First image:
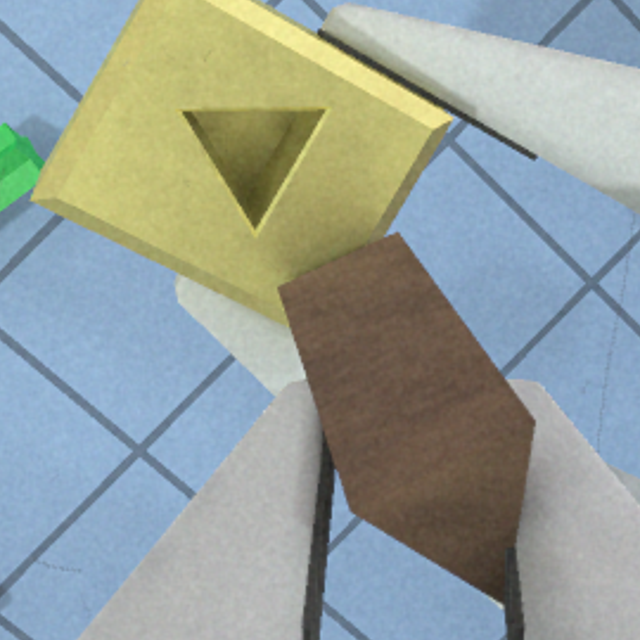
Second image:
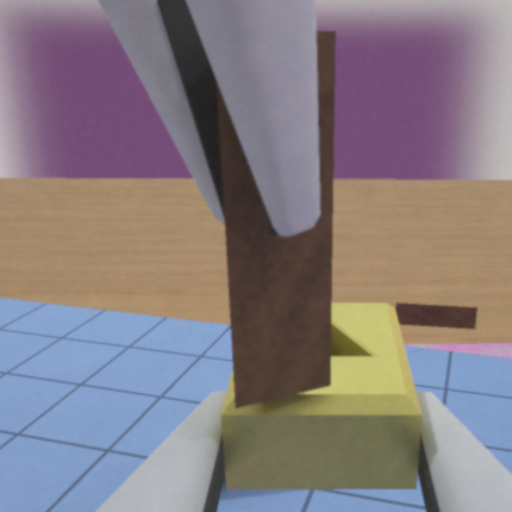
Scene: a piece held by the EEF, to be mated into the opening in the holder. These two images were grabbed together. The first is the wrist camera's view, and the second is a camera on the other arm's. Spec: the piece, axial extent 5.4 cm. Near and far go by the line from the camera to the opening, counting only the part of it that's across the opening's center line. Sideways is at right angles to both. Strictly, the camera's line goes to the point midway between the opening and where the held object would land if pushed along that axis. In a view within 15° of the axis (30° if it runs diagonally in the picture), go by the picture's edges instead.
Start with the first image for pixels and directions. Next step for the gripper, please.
Twist the piece 23 degrees clockwise, as seen from its back end. Shift the piece 3.9 mm left and 20.2 mm to the near side. Then guide it straight in.
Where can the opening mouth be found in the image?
(255, 152)
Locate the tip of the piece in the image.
(352, 291)
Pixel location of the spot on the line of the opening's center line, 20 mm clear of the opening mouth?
(271, 194)
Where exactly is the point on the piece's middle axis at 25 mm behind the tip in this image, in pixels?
(392, 371)
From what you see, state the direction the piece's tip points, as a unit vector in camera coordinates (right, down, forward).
[-0.22, -0.19, 0.96]
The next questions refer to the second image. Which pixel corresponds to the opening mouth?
(328, 342)
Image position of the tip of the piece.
(274, 381)
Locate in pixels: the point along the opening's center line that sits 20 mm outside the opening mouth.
(329, 245)
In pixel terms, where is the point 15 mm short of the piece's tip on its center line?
(272, 299)
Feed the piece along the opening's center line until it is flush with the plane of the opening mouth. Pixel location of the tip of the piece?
(275, 396)
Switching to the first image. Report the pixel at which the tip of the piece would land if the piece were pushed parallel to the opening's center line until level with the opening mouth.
(348, 283)
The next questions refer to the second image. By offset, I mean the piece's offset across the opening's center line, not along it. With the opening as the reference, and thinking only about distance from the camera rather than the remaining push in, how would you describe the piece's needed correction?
Further from the camera
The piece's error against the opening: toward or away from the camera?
Toward
